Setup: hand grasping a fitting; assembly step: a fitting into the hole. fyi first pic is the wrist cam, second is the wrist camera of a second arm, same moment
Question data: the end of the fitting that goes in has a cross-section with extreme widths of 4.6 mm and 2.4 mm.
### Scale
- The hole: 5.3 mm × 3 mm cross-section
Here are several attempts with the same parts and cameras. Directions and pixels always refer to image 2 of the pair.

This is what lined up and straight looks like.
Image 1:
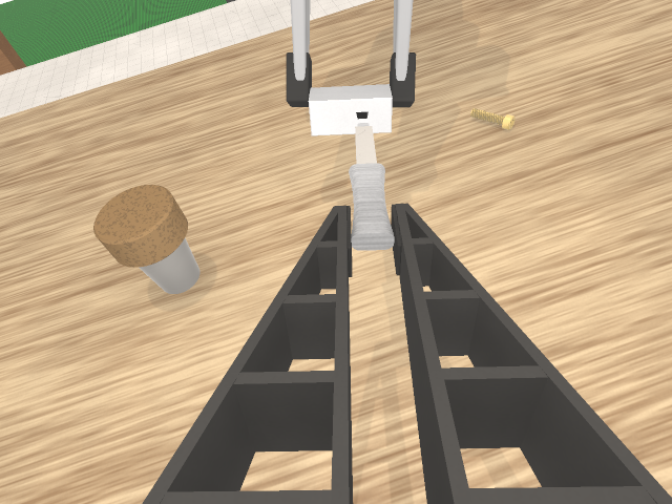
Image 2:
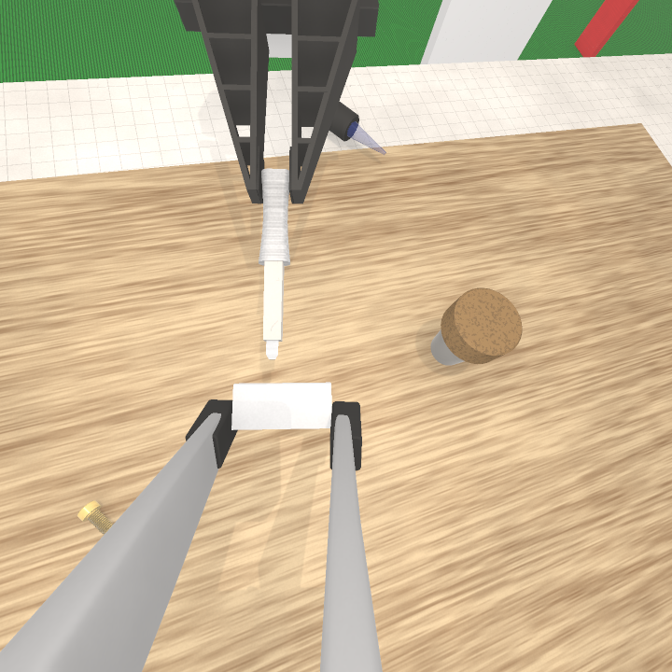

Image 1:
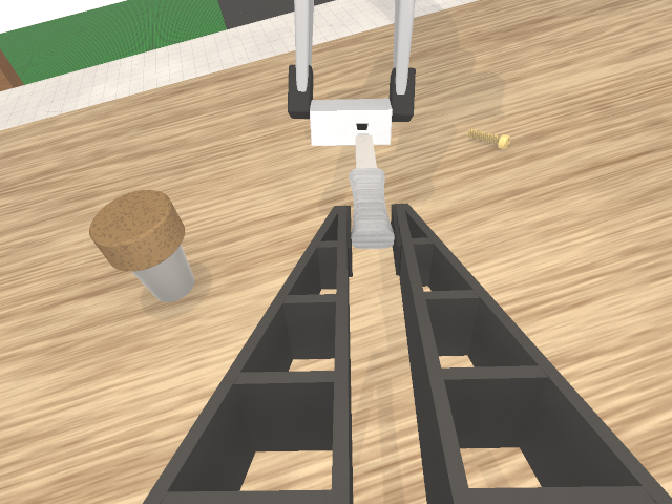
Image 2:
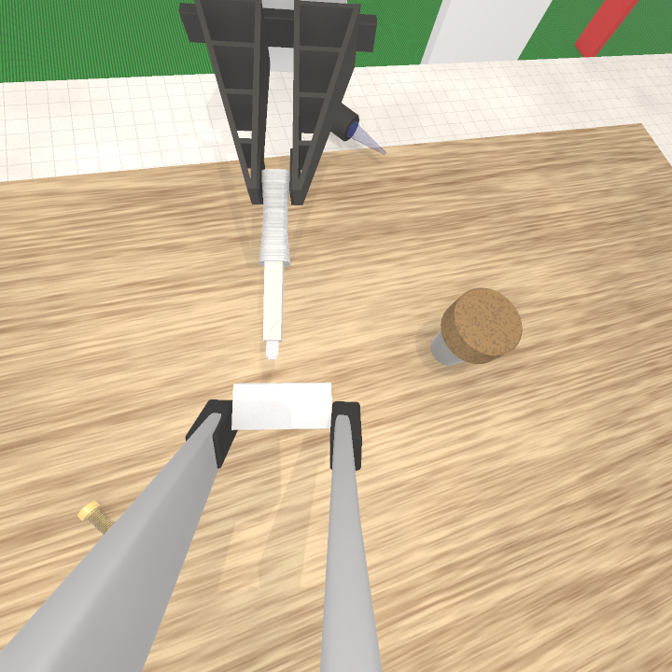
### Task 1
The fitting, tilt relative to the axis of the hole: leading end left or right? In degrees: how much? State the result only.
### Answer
0.0°
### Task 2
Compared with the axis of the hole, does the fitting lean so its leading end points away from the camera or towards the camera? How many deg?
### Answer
0.0°
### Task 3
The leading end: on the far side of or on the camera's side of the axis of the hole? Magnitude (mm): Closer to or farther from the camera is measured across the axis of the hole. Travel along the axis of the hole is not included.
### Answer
0.1 mm to the far side
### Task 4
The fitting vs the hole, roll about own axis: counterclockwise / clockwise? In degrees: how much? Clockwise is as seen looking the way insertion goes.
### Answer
0.0°
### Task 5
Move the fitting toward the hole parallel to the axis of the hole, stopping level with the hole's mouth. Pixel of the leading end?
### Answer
(272, 383)

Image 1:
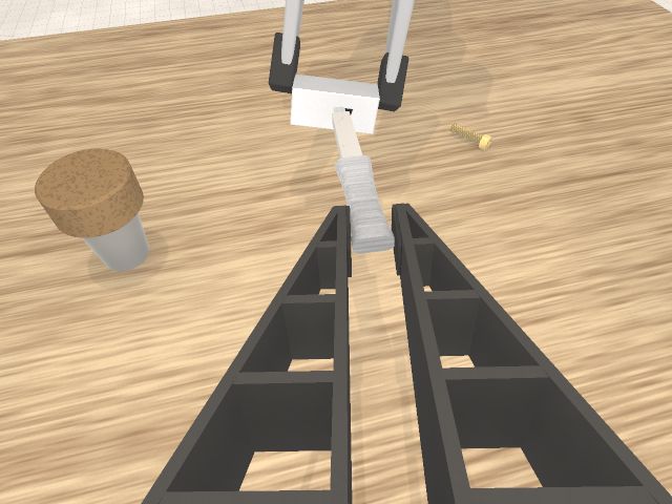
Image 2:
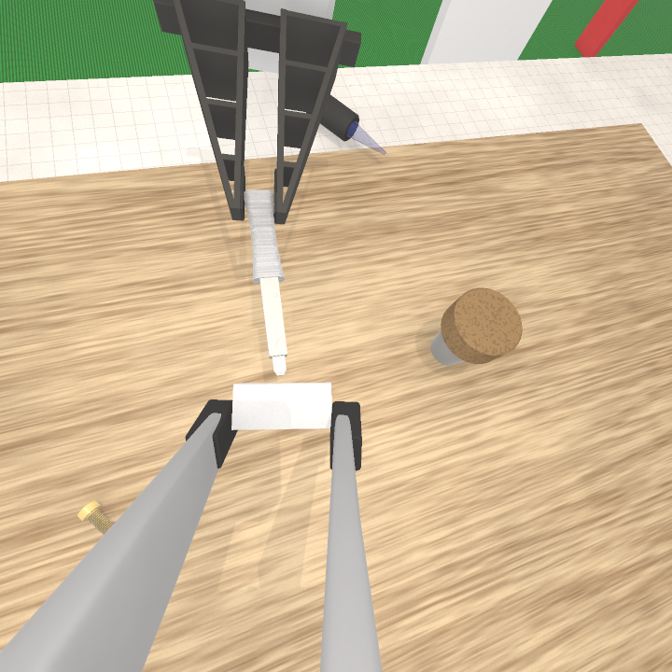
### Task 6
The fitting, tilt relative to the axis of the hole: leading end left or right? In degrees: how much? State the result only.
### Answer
7.7° right
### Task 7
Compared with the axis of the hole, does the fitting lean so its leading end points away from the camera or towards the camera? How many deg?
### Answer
5.8° towards
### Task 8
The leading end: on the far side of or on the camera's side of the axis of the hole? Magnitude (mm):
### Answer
2.7 mm to the camera's side
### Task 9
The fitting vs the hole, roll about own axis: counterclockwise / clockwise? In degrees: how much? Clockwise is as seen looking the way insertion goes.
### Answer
9.8° counterclockwise
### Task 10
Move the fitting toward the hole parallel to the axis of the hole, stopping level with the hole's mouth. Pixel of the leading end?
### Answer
(280, 383)
